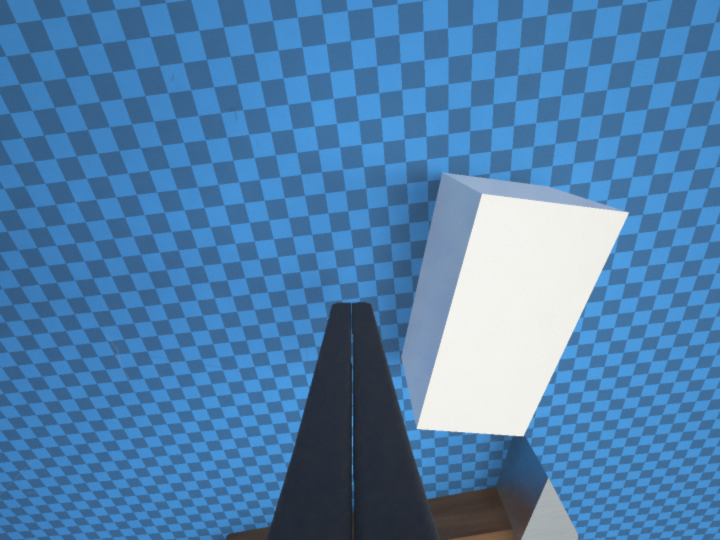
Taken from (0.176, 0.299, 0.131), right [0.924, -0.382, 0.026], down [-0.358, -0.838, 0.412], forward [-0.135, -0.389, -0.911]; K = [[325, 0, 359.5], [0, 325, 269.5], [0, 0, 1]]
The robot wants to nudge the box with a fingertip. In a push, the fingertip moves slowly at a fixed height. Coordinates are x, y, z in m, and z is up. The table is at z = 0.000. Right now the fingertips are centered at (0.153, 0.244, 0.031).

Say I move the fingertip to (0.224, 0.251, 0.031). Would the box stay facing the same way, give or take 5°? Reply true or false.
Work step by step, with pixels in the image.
The push goes from (351, 306) to (548, 212).
In the image, it goes mostly right.
The center of mass is at (483, 305). Projected to the push's height, it's at (492, 318).
The push's line passes above the center of mass.
Pushing right, above the center of mass, turns it clockwise.
Answer: false
